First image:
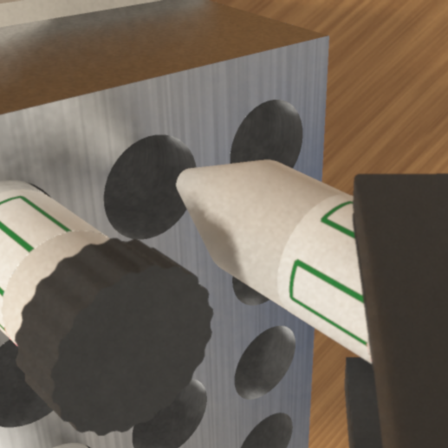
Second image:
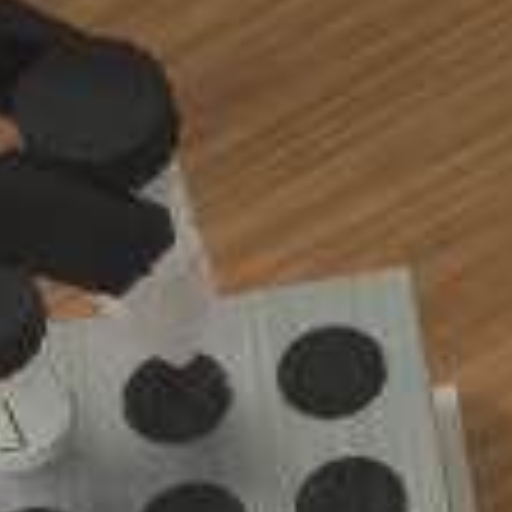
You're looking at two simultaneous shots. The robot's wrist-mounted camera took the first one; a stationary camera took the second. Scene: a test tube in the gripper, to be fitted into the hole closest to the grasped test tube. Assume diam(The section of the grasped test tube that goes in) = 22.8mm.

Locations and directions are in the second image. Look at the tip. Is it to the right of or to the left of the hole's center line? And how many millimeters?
Right, 3.5 mm
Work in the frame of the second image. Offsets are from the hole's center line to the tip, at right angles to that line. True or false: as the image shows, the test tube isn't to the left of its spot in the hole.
True
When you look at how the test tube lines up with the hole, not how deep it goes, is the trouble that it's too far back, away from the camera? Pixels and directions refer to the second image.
Yes
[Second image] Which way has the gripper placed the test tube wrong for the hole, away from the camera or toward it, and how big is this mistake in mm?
Away from the camera, 3.4 mm.
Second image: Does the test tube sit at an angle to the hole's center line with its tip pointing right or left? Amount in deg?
0.0°
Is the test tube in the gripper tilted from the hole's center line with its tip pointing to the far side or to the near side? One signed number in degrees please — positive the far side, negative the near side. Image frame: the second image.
0.0
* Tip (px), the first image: (187, 181)
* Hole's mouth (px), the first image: (152, 188)
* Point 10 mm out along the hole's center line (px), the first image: (180, 204)
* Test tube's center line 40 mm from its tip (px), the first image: (328, 258)
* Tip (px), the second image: (179, 354)
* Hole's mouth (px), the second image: (177, 397)
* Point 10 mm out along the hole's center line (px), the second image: (167, 369)
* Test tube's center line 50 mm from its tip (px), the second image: (127, 202)
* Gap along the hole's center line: 8.9 mm
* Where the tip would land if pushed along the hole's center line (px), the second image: (188, 379)
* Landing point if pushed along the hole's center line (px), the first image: (162, 167)
